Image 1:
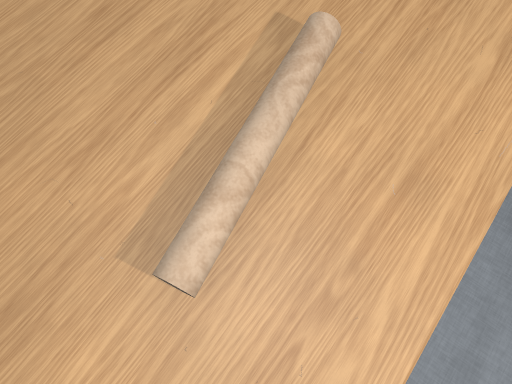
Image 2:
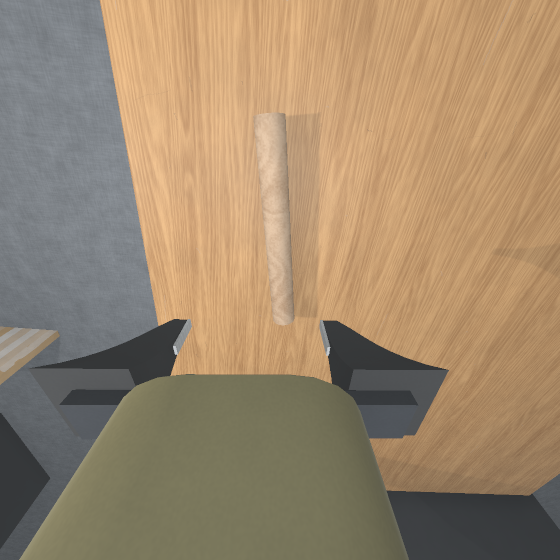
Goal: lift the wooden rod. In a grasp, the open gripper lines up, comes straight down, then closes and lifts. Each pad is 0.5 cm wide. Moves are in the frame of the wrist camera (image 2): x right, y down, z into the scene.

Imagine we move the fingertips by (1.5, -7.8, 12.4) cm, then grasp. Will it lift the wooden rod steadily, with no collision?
Yes

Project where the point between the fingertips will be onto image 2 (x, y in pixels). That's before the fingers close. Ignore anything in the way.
(282, 227)

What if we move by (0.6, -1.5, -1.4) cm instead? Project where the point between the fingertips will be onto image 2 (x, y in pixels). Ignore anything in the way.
(266, 296)

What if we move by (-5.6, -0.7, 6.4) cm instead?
(193, 298)
